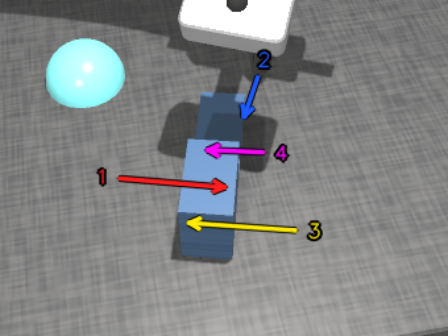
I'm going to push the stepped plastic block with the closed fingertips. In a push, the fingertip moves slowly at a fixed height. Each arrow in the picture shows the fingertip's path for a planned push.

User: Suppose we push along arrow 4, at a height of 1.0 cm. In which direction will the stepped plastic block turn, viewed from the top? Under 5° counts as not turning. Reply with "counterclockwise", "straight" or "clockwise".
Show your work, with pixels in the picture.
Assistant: The push goes from (263, 152) to (207, 150).
In the picture, it goes mostly left.
The center of mass is at (212, 182). Projected to the push's height, it's at (212, 192).
The push's line passes above the center of mass.
Pushing left, above the center of mass, turns it counterclockwise.
Answer: counterclockwise
